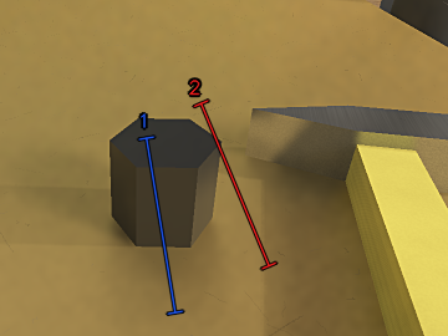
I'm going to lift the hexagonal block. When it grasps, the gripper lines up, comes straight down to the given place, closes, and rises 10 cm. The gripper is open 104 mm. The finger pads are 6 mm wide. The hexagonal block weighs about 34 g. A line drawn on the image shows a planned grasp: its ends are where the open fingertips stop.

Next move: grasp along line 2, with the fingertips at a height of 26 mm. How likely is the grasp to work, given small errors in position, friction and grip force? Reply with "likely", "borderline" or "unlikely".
unlikely
